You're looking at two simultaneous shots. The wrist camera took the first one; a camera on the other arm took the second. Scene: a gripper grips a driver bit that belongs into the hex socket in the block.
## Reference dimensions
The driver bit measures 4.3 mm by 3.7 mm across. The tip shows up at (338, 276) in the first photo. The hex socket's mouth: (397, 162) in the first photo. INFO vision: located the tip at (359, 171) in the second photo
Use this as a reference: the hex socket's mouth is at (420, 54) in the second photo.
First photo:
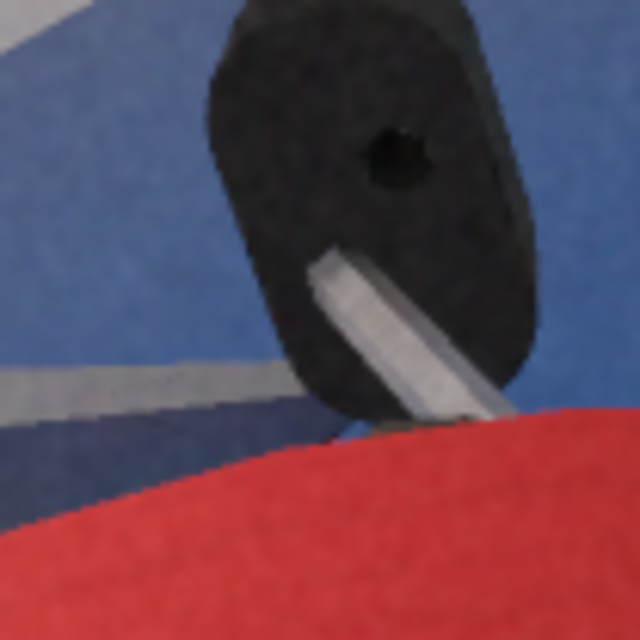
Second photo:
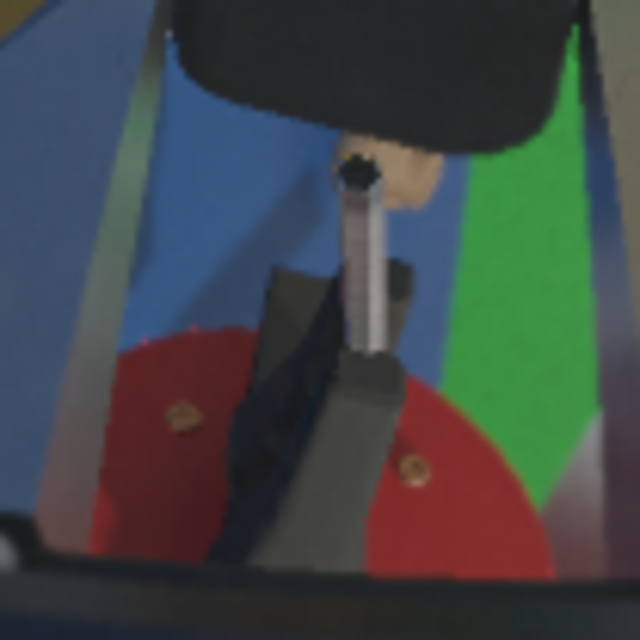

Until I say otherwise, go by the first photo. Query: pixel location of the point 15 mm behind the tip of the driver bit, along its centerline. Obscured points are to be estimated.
(404, 347)

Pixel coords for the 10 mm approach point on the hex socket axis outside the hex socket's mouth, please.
(391, 212)

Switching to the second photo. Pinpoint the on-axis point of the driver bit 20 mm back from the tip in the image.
(362, 269)

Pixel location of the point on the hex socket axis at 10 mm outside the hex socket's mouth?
(410, 144)

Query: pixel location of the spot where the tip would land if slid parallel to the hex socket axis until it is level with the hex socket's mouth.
(367, 77)

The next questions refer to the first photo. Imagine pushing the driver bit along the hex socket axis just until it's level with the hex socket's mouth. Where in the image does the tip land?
(348, 221)

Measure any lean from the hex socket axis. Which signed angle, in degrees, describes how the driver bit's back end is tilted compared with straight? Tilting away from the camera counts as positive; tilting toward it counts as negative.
-7°

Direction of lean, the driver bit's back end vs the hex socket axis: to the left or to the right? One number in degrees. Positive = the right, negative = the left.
18

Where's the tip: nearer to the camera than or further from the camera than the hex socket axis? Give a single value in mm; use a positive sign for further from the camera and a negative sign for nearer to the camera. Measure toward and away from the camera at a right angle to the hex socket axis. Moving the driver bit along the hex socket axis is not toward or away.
4.8

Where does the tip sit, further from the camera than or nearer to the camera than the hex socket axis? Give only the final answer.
Further

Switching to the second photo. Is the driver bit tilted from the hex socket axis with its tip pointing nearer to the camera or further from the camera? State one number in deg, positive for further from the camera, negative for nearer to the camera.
-19

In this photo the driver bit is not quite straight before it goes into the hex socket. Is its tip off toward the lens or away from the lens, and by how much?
Toward the lens, 19°
